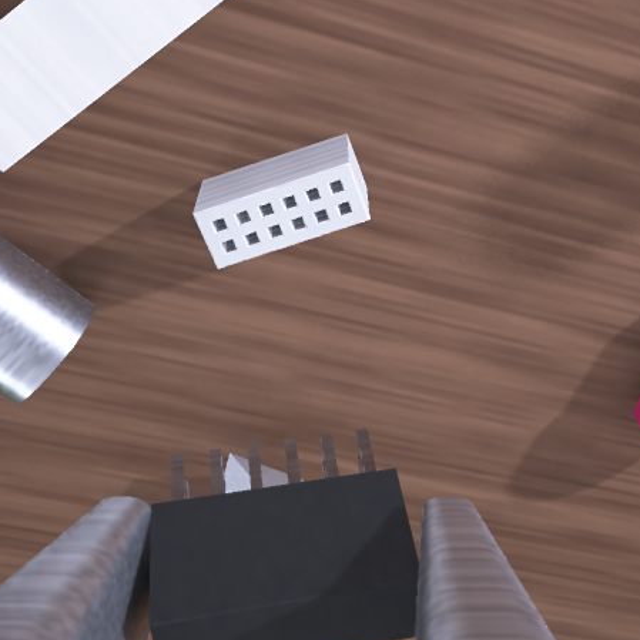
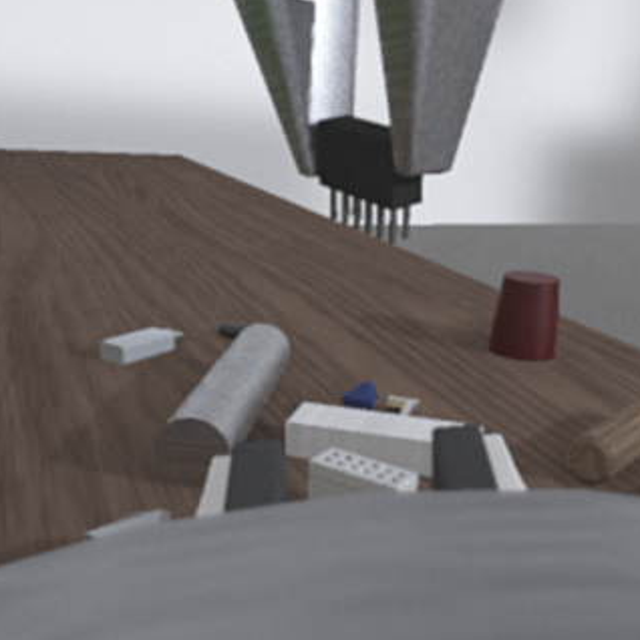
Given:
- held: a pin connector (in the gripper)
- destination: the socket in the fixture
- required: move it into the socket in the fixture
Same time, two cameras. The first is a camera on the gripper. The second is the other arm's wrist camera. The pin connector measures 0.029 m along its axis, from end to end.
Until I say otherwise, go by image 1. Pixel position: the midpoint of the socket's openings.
[282, 217]

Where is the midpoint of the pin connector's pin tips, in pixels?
[272, 458]

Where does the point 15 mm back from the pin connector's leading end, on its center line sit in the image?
[282, 541]

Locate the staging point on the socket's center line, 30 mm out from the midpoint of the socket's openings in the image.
[276, 281]

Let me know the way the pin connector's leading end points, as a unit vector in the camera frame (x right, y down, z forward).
[-0.22, -0.55, 0.81]

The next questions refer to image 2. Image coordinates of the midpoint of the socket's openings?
[363, 466]

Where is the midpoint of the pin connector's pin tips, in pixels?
[368, 228]

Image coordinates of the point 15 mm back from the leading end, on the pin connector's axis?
[369, 177]

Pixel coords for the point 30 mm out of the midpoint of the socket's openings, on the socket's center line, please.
[368, 380]

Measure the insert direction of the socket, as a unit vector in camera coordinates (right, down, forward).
[-0.06, 0.94, 0.34]

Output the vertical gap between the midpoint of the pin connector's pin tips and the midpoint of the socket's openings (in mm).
78.0

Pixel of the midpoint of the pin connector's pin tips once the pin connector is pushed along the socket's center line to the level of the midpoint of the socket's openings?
[355, 471]

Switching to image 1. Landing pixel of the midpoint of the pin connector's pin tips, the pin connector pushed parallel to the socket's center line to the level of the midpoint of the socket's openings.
[289, 236]

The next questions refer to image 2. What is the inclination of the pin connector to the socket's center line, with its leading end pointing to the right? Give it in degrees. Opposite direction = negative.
3

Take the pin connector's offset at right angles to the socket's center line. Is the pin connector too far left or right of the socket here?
left

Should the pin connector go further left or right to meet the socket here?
right

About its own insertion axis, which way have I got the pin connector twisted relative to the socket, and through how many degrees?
Clockwise, through 17 degrees.

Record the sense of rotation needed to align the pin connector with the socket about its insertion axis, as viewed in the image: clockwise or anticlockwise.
anticlockwise

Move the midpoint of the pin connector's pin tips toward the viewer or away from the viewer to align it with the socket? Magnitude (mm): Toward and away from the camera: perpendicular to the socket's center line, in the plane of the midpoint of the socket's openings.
3.8 mm away

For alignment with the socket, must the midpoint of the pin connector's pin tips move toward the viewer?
no

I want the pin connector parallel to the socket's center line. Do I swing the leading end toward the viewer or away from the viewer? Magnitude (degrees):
11° toward
